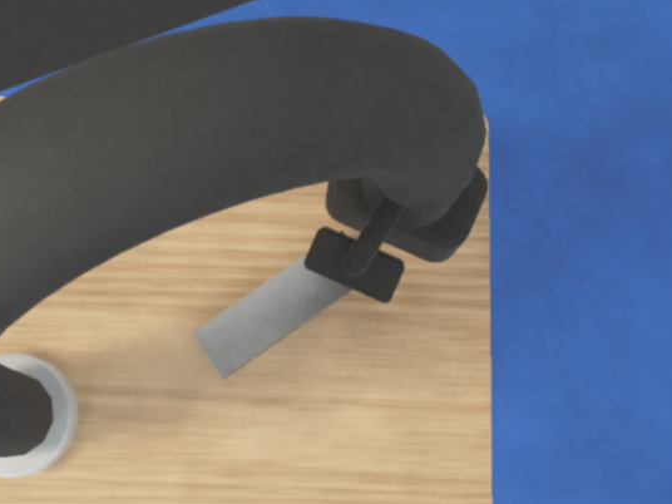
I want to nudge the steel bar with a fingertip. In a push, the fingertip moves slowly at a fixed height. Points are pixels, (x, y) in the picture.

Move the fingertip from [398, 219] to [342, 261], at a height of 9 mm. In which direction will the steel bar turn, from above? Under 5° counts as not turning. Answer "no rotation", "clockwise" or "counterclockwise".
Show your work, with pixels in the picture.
In the picture, it goes mostly left.
The center of mass is at [283, 304].
The push's line passes through the center of mass.
Pushing left, through the center of mass, slides it with almost no turn.
Answer: no rotation
